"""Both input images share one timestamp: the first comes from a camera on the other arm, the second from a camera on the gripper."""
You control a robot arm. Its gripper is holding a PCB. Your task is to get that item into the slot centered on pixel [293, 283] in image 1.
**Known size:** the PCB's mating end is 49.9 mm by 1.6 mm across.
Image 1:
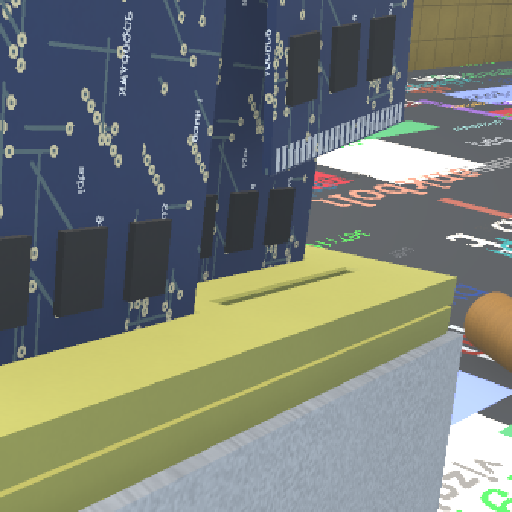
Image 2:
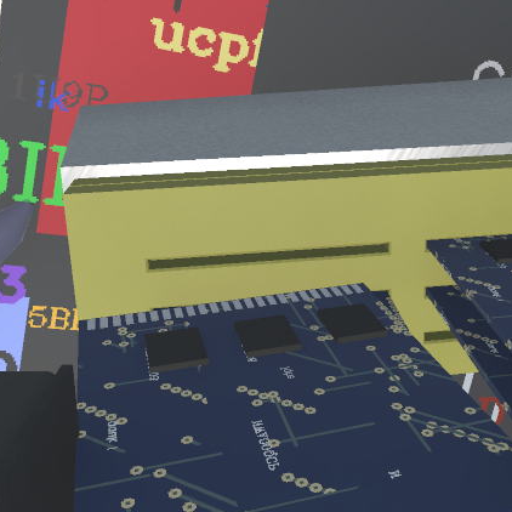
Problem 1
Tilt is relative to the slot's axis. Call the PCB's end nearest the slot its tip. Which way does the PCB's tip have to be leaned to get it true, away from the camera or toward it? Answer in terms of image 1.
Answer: Toward
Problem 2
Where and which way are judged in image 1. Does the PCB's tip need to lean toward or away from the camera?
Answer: It needs to lean toward the camera.
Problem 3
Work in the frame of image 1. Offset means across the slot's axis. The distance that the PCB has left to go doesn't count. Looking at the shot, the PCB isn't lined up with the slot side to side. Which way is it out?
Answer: Right
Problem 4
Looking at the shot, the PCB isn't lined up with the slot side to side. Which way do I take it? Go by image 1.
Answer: Left
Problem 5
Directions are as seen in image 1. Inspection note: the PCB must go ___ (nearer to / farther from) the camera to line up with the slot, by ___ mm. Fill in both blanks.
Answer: Nearer to, 8 mm
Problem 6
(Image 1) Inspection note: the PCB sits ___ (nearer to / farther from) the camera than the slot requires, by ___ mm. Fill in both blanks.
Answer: Farther from, 8 mm
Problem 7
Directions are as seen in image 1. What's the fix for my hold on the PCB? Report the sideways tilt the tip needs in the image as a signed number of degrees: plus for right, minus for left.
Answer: -4°
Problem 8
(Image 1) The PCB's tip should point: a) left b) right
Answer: a
